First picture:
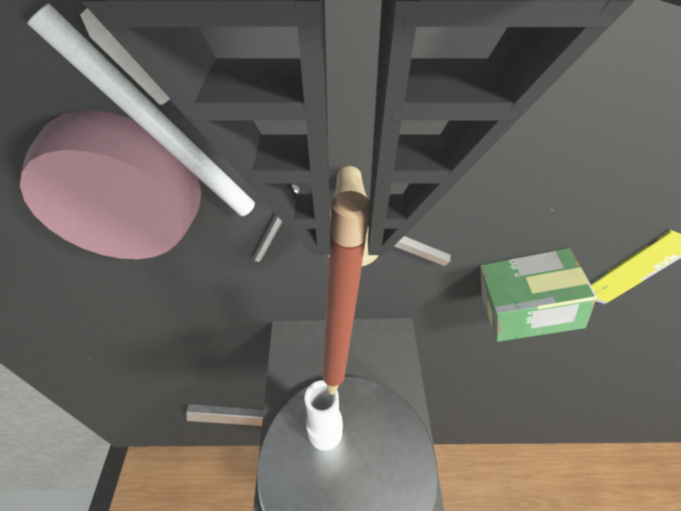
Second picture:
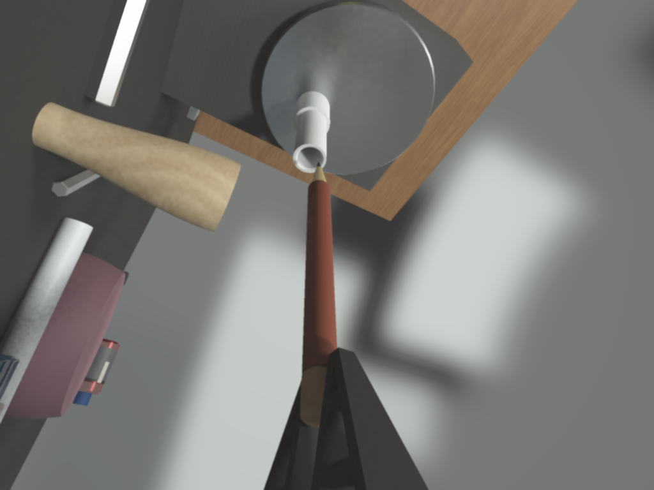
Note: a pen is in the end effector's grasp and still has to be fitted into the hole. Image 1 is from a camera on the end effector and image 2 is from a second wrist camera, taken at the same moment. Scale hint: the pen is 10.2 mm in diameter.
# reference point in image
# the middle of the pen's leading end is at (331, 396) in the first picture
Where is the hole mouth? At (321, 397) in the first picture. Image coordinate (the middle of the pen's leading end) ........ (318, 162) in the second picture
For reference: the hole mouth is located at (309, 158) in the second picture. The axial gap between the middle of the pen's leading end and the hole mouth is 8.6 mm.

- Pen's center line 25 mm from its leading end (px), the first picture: (333, 374)
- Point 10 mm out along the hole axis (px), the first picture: (320, 389)
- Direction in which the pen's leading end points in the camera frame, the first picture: [-0.06, 0.66, 0.75]
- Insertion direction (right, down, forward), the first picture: [0.00, 0.65, 0.76]
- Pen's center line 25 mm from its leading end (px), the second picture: (318, 190)
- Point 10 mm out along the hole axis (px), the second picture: (309, 169)
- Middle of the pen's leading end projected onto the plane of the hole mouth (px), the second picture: (319, 153)
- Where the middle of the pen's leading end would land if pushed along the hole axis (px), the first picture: (331, 402)

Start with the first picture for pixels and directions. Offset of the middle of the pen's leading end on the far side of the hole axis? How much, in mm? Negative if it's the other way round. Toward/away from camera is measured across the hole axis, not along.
-3

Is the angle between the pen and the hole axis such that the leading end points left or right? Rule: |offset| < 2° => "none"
Left

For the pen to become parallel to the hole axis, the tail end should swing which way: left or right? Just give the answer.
Left

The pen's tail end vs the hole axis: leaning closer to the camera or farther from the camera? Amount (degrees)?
0°
